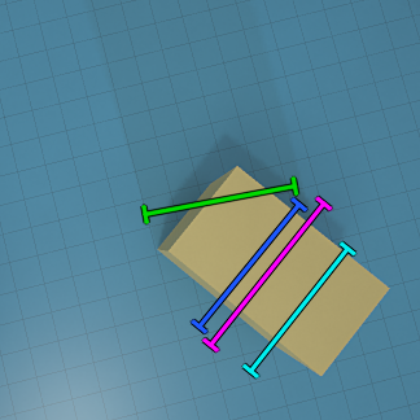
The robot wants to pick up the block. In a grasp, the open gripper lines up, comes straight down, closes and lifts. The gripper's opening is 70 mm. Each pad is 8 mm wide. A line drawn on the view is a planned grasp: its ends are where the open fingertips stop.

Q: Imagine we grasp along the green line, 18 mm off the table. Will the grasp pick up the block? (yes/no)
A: no
